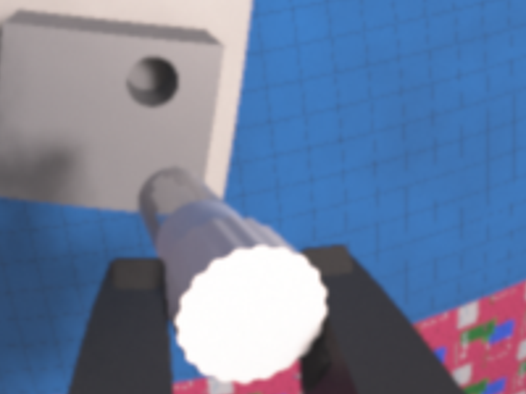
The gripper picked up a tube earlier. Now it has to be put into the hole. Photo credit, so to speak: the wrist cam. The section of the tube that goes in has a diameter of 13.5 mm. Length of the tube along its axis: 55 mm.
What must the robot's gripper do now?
Tilt the tube's rear end 3° to the left and 9° toward the bottom of the picture, pivoting on its leading end. Move the tube 2.9 mm to the right and 4.4 mm toward the top of the picture. Then guide it straight in.
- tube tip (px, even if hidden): (172, 200)
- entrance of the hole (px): (152, 82)
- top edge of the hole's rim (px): (153, 56)
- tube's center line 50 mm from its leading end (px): (241, 299)
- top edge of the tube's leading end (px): (172, 169)
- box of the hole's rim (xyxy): [126, 56, 179, 107]
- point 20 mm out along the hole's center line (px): (158, 97)
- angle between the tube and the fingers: 39°
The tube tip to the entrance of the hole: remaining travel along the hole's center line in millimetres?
Unclear from nearly end-on: about 74 to 96 mm. A side view would settle it.
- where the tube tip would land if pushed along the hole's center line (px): (143, 95)
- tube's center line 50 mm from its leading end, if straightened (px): (215, 357)
